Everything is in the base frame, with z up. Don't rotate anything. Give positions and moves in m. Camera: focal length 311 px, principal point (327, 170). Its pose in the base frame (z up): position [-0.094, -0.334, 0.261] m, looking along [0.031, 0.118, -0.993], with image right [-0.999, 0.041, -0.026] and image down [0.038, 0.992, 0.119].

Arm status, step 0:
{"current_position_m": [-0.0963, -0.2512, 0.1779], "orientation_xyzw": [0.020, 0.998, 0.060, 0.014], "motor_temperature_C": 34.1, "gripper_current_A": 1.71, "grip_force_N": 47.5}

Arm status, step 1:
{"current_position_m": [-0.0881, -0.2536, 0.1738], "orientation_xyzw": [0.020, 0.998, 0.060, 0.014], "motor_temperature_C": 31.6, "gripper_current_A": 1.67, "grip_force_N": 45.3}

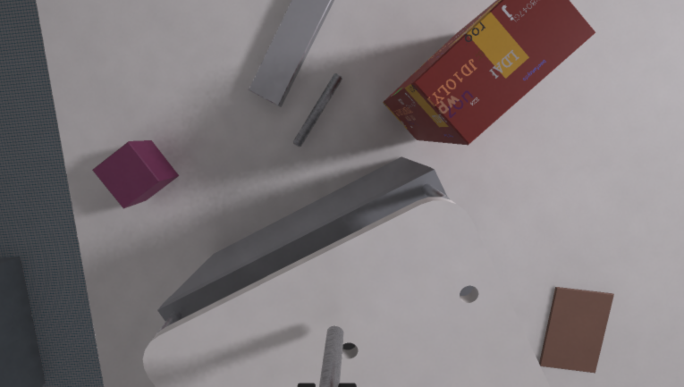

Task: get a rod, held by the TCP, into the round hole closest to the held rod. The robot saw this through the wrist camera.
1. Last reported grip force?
45.3 N
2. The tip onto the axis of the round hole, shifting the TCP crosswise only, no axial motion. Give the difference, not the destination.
[-0.0052, 0.0148, -0.0012]
